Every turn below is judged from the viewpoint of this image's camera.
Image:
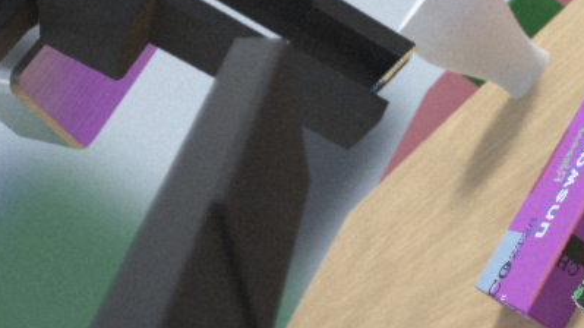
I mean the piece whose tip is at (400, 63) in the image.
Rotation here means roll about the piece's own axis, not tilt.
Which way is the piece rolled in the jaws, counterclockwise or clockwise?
clockwise

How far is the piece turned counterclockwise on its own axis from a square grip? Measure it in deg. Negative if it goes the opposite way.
-16
